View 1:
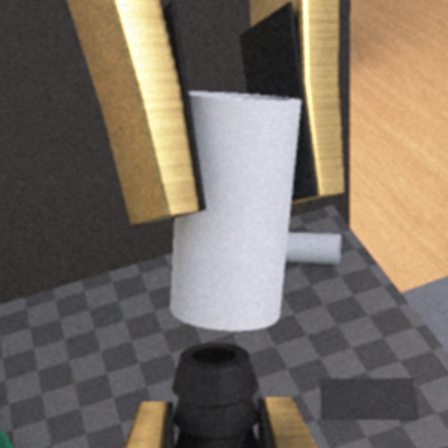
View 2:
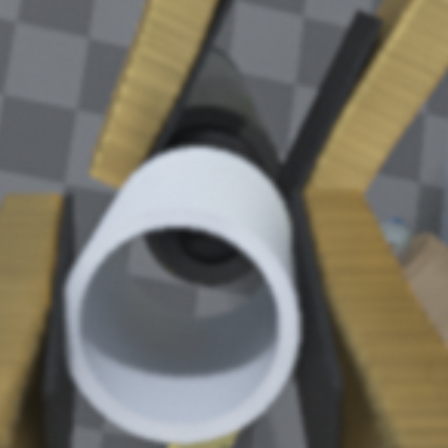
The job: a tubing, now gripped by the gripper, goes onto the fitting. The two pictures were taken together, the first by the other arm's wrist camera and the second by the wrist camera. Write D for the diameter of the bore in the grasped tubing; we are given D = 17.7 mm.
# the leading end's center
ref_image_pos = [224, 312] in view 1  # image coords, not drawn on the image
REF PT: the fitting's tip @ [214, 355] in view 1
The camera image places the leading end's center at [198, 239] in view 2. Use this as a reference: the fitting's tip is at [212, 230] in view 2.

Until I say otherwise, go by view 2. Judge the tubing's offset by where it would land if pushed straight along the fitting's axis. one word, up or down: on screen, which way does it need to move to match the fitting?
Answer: down
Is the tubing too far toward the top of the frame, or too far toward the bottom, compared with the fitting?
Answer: Too far toward the top
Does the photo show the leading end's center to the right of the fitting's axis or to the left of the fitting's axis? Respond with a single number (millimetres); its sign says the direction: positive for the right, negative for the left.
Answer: -2
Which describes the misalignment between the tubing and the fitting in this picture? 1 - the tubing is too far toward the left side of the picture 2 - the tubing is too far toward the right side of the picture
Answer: 1
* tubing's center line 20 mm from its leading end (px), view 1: [232, 208]
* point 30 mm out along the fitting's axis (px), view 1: [210, 202]
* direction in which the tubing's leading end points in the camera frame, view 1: [-0.06, 0.94, 0.33]
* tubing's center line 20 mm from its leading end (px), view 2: [190, 277]
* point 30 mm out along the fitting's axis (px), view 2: [224, 298]
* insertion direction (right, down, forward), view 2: [0.00, -0.09, 1.00]
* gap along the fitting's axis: 9 mm
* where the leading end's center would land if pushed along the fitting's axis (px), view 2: [196, 222]
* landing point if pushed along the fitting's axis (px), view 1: [225, 355]
